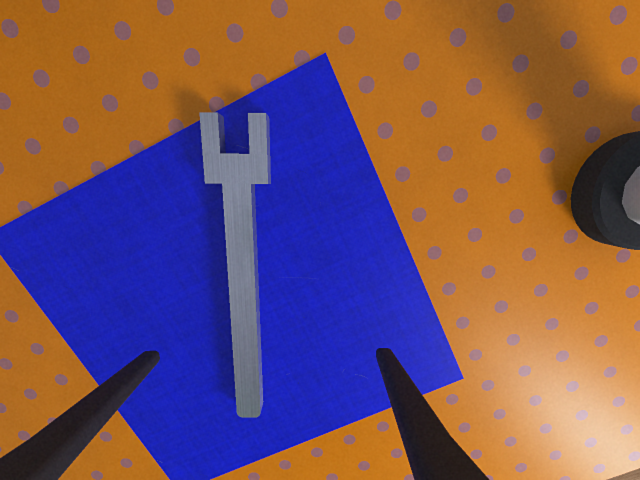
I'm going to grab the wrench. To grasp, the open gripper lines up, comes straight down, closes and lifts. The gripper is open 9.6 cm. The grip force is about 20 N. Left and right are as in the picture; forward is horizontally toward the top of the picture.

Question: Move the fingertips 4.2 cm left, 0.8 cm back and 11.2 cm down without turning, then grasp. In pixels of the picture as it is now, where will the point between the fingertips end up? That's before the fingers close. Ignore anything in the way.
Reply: [242, 281]

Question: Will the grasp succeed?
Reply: Yes.

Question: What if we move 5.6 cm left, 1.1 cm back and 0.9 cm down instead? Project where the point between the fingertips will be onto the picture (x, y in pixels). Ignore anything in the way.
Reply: [156, 363]

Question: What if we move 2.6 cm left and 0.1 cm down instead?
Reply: [211, 352]
